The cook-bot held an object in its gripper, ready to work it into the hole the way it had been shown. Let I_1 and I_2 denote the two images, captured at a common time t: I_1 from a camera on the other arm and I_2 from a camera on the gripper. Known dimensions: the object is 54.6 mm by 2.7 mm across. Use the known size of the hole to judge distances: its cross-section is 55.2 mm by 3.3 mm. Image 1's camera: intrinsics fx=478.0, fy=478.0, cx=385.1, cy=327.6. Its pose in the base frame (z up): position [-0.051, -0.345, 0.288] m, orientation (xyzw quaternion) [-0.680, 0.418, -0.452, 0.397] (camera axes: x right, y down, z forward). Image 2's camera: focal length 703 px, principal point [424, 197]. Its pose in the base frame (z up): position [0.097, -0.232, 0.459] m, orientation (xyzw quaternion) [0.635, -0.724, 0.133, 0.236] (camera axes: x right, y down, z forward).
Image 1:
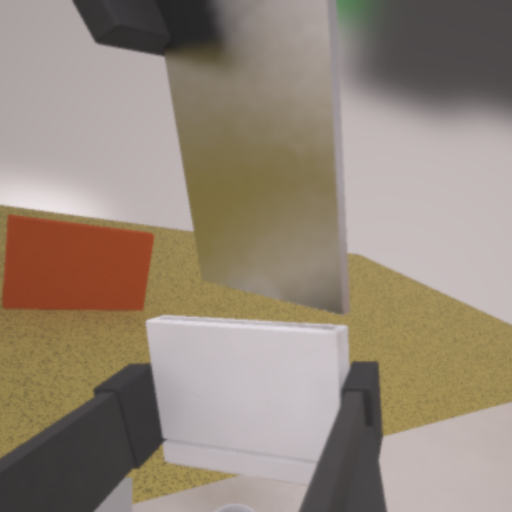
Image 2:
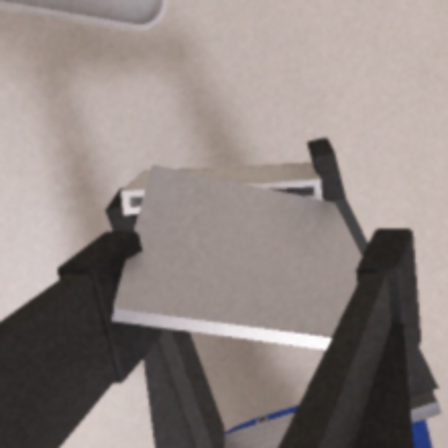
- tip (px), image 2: [246, 188]
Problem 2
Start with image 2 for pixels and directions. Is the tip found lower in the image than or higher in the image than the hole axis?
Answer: higher
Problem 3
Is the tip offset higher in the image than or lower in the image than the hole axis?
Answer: higher
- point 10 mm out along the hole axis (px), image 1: [239, 286]
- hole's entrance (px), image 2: [224, 196]
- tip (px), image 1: [268, 295]
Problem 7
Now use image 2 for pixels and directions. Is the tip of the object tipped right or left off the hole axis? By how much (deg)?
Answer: 3° left
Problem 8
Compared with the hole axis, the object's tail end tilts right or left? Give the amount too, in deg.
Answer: 3° right
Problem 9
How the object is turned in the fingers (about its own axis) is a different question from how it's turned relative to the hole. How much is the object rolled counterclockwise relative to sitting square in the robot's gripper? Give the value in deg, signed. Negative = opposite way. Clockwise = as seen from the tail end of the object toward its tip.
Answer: -22
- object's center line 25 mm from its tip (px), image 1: [258, 202]
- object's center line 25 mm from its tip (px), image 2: [250, 216]
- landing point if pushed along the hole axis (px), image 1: [270, 321]
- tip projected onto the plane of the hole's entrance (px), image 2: [246, 184]
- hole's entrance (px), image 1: [242, 322]
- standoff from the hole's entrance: 7.4 mm
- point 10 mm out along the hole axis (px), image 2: [223, 202]
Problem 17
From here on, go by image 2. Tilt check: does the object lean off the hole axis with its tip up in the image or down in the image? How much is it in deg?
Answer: 9° up
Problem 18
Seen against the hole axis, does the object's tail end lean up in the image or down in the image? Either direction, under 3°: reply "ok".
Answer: down
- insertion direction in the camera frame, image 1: [0.02, 0.97, 0.23]
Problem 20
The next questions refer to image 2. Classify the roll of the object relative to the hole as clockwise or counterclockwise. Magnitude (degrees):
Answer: 17° clockwise
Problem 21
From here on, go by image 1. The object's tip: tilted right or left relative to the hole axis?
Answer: right
